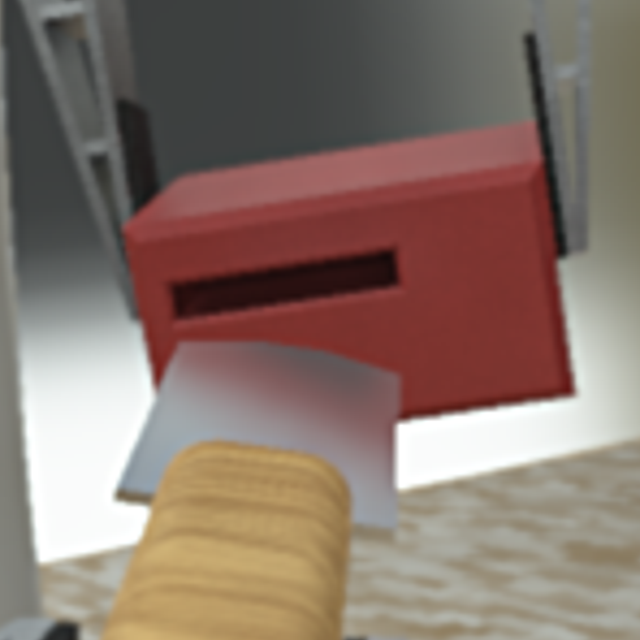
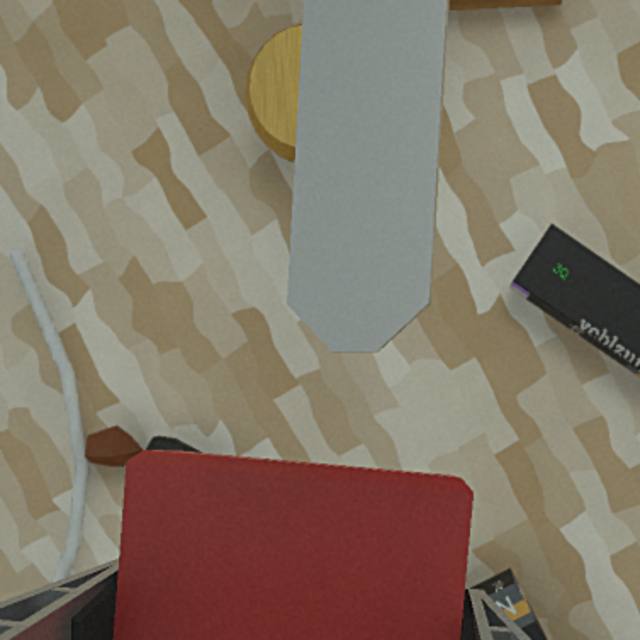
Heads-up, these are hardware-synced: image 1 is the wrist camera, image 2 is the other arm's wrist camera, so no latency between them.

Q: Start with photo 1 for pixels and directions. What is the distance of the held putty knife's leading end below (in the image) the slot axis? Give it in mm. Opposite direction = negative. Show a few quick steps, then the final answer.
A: Leading end at [292, 349], slot at [284, 286]
Gap along the axis ≈ 19.3 mm
Pushed straight in, it lands at [305, 321]
Its miss has a component of 34.6 px down in the image
Scale that way ≈ 7.87 px/mm
Offset = 34.6 / 7.87 = 4.4 mm
=> 4.4
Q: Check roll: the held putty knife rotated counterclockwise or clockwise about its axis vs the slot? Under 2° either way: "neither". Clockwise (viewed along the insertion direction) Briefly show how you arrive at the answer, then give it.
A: Across its leading end, its midline runs from [258, 344] to [326, 354]
Matched to the slot, that would run from [258, 354] to [326, 343]
So it's rolled about 18° clockwise
=> clockwise
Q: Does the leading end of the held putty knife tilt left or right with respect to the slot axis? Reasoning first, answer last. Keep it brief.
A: Leading end at [292, 349]
50 mm back along its center line: [267, 459]
If it were straight, that would be at [248, 444]
The difference has a component of 18.6 px right
At about 10.28 px/mm, that's 18.6 / 10.28 = 1.8 mm
Its back end leans asin(1.8 / 50) = 2° that way, so its leading end points left
=> left
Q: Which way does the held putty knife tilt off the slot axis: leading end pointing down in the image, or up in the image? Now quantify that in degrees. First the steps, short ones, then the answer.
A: Leading end at [292, 349]
50 mm back along its center line: [267, 459]
If it were straight, that would be at [248, 444]
The difference has a component of 15.5 px down in the image
At about 10.04 px/mm, that's 15.5 / 10.04 = 1.5 mm
Its back end leans asin(1.5 / 50) = 2° that way, so its leading end points up in the image
=> up, 2°
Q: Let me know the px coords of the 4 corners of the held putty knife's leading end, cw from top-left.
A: [258, 341], [326, 351], [325, 357], [258, 347]
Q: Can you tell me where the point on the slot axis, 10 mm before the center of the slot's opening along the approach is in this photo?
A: [277, 299]
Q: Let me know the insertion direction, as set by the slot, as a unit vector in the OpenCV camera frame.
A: [0.04, -0.23, 0.97]
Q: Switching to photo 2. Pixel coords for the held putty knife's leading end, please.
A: [354, 351]
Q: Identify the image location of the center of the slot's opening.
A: [353, 467]
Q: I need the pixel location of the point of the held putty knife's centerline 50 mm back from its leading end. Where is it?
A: [371, 52]
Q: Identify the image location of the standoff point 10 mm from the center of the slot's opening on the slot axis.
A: [359, 406]
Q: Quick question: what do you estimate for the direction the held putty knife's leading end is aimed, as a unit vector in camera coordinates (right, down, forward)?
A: [-0.06, 1.00, 0.02]
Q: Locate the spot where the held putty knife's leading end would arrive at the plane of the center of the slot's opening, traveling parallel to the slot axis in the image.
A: [344, 466]
